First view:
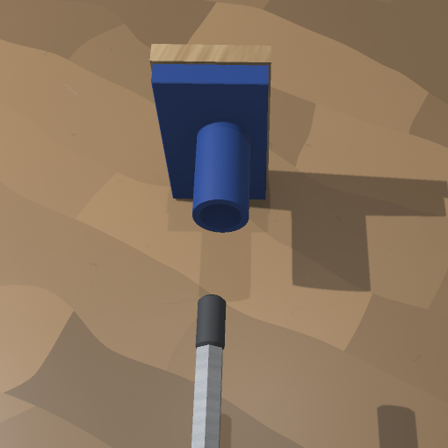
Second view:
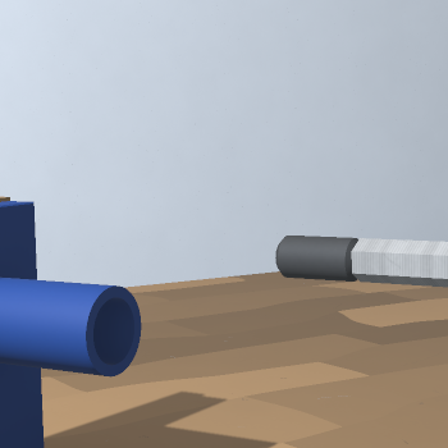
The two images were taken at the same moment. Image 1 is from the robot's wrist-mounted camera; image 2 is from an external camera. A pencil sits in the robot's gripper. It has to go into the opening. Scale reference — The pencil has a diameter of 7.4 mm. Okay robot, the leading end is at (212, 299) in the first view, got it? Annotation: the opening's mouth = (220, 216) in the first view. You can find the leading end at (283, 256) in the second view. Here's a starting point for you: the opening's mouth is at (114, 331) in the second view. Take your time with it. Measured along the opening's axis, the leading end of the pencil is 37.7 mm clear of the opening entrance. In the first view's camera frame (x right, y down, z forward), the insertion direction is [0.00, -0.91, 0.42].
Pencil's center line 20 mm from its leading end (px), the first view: (209, 369)
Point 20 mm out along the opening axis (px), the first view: (218, 272)
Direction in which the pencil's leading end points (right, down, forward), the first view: [0.00, -0.91, 0.42]
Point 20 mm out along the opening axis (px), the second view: (201, 339)
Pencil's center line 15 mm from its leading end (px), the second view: (361, 260)
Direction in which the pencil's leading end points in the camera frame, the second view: [-0.85, -0.04, 0.52]
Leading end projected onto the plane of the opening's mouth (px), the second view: (111, 247)
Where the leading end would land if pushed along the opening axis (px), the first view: (217, 183)
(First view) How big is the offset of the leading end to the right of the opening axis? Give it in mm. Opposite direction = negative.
-1.4
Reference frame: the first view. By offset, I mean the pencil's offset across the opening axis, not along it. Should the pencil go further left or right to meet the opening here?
right
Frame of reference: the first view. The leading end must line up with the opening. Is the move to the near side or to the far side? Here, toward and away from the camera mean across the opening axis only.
Far side
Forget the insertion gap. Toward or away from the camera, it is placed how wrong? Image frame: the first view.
Too much toward the camera
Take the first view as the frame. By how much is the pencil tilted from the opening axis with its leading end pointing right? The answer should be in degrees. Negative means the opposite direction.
0
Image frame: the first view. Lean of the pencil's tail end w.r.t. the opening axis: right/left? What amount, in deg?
0 deg
